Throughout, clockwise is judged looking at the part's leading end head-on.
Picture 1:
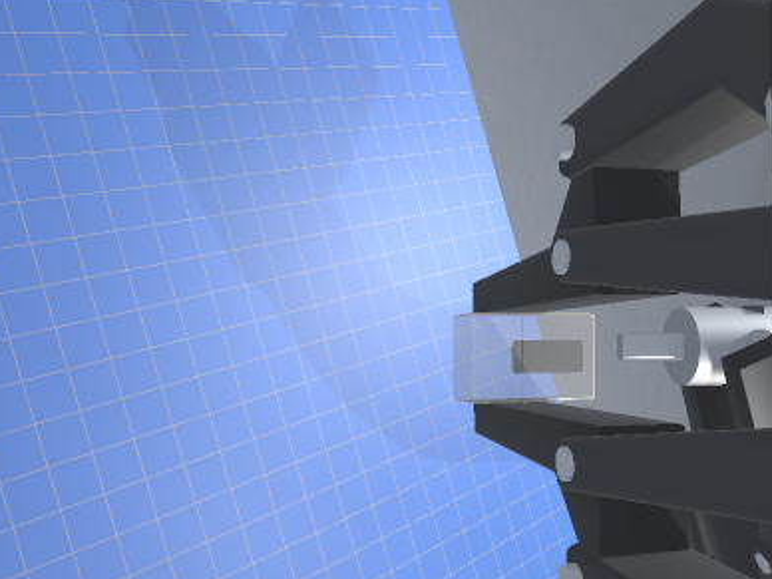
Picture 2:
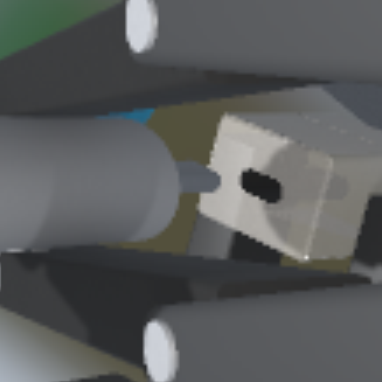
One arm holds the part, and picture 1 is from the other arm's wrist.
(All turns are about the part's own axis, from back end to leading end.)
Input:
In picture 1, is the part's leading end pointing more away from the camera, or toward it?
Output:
Toward

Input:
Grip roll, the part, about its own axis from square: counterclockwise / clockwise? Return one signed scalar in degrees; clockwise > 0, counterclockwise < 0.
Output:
-23
